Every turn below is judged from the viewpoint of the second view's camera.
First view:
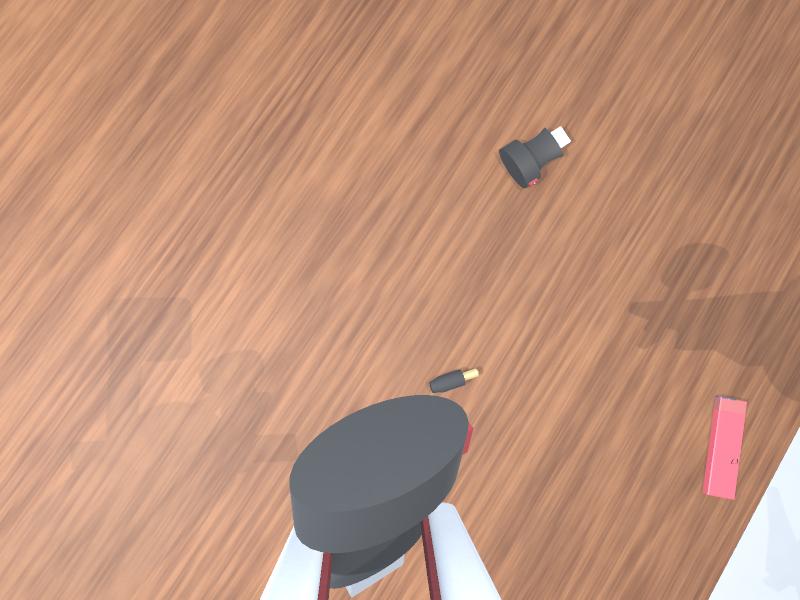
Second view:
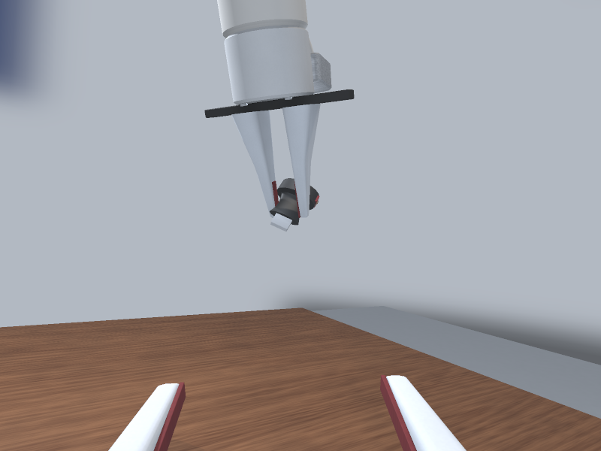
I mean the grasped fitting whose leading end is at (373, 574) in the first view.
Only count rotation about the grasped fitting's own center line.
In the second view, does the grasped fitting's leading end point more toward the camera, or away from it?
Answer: Toward

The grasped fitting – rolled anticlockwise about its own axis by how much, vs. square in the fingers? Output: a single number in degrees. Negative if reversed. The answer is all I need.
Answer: -31
